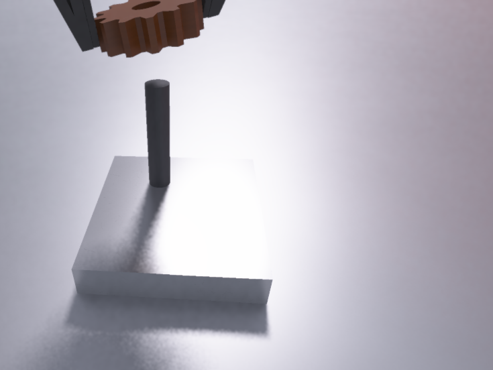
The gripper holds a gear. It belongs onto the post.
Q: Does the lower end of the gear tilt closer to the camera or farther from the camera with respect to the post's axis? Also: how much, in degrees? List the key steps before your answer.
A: If it were straight, the gear would be seen about 77° from end-on
It's seen about 76° from end-on
Its back end leans 77 - 76 = 1° closer to the camera, so its lower end points farther from the camera
=> 1° farther
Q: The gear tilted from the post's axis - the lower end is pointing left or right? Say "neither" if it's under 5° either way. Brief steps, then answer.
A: Lower end at (151, 38)
10 mm back along its center line: (146, 6)
If it were straight, that would be at (150, 6)
The difference has a component of 4.6 px left
At about 2.89 px/mm, that's 4.6 / 2.89 = 1.6 mm
Its back end leans asin(1.6 / 10) = 9° that way, so its lower end points right
=> right
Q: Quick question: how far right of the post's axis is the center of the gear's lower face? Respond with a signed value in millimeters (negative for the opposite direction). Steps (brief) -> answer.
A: Lower end at (151, 38), post at (157, 83)
Gap along the axis ≈ 15.0 mm
Pushed straight on, it lands at (153, 81)
Its miss has a component of 3.7 px left
Scale that way ≈ 2.58 px/mm
Offset = 3.7 / 2.58 = 1.4 mm
=> -1.4
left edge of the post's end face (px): (144, 83)
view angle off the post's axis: 72°
